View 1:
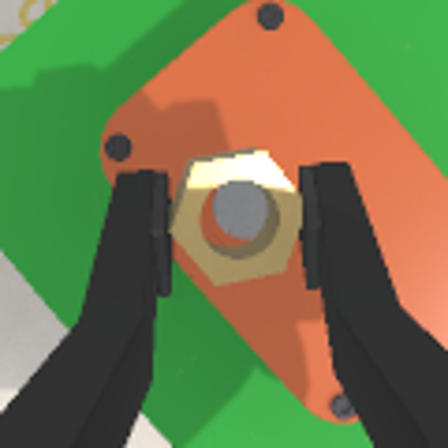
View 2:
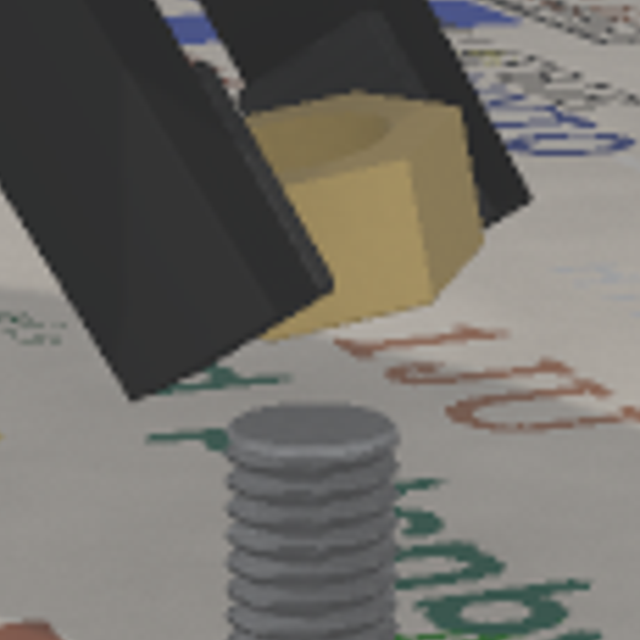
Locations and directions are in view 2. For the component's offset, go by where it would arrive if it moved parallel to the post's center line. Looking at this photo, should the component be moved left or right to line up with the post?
It should be moved left.

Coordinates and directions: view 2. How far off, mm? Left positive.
-0.9 mm

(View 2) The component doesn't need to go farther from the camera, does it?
No, it doesn't.

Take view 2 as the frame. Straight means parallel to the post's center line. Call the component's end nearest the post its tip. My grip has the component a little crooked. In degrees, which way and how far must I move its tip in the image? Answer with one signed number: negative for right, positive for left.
10.4°

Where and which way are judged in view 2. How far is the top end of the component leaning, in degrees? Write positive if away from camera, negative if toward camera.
-4.4°

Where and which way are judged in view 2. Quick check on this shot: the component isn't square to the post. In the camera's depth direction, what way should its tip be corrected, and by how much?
Toward the camera, 4.4°

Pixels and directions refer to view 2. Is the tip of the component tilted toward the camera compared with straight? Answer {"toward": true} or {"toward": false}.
{"toward": false}
